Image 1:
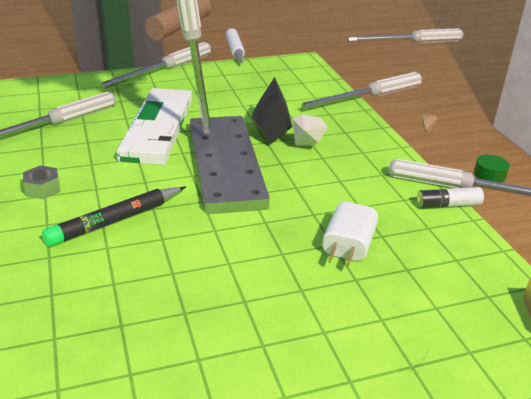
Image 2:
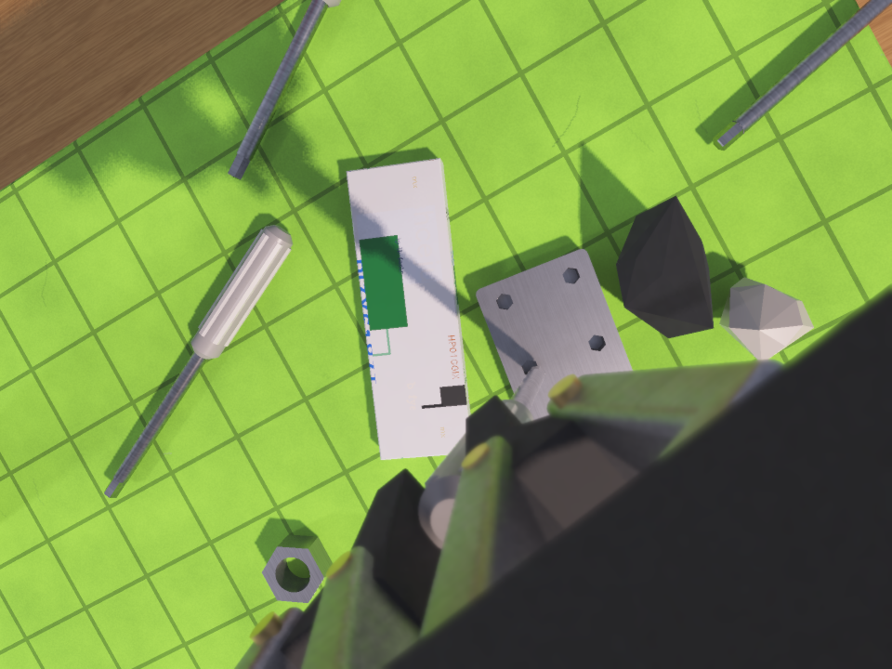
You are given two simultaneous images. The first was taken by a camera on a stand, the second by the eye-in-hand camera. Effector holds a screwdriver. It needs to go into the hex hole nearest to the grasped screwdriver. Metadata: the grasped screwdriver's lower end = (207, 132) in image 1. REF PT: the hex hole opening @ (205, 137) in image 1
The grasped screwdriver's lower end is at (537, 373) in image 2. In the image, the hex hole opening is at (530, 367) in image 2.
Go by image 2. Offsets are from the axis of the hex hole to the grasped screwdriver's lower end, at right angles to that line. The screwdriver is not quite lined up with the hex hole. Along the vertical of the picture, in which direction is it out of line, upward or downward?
Downward
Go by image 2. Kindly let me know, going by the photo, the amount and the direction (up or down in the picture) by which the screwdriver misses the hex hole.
Down, 1 mm
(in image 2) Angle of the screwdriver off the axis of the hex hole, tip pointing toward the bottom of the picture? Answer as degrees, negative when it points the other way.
-1.3
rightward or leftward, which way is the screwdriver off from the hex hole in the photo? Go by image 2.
rightward
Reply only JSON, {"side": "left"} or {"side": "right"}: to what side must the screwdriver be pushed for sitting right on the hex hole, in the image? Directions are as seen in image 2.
{"side": "left"}
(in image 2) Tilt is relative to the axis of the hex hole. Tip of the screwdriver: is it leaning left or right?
Right.
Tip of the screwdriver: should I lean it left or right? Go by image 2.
Left.
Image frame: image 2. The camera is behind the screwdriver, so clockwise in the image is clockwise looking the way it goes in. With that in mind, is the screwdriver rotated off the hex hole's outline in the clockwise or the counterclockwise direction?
It's rotated off in the counterclockwise direction.
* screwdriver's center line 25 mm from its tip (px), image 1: (203, 106)
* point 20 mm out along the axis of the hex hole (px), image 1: (204, 117)
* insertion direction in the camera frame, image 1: [-0.04, 0.83, 0.56]
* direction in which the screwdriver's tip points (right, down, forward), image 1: [0.09, 0.82, 0.56]
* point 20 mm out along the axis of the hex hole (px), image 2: (531, 374)
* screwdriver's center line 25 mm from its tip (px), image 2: (531, 383)
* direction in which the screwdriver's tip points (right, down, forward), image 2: [0.24, -0.10, 0.97]
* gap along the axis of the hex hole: 7 mm
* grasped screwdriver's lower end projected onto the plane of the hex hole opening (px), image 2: (537, 371)
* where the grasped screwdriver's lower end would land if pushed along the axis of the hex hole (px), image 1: (207, 139)
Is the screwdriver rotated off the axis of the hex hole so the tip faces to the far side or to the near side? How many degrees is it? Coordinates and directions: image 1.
0.7 deg to the near side
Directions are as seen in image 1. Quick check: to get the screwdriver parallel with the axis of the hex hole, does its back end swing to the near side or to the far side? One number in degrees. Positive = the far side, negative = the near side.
-0.7
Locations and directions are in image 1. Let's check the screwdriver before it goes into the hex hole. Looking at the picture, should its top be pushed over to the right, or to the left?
Right
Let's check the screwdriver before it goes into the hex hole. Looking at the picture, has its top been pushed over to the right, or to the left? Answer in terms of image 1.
Left
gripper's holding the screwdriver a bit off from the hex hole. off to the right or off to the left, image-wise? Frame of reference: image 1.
to the right
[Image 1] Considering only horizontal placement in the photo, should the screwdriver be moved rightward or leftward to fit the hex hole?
It should be moved leftward.
